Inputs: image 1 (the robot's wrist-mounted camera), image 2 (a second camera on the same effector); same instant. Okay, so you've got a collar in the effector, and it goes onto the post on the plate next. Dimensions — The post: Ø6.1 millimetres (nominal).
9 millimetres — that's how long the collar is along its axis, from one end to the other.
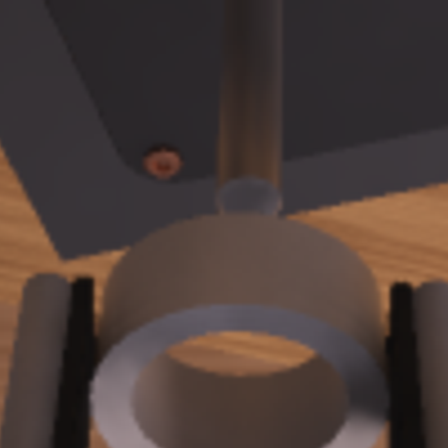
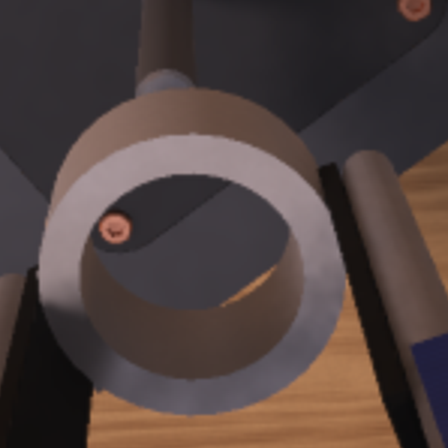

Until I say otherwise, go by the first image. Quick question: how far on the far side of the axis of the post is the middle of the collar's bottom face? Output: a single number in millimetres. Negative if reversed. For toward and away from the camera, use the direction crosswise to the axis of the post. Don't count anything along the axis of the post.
-4
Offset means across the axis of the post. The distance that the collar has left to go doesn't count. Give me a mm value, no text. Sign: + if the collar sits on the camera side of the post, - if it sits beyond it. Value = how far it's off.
4
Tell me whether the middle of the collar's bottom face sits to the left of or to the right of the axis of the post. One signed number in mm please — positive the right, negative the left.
0
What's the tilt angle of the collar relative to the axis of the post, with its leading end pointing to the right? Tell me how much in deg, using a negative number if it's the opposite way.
0
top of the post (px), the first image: (248, 204)
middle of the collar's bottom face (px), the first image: (241, 308)
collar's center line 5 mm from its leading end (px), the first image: (240, 361)
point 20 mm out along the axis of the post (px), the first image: (245, 402)
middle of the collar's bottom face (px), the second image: (189, 217)
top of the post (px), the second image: (166, 101)
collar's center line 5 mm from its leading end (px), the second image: (190, 250)
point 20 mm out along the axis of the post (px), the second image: (165, 208)
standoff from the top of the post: 15 mm
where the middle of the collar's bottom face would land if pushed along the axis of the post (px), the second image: (187, 139)
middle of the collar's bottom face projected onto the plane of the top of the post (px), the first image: (244, 171)
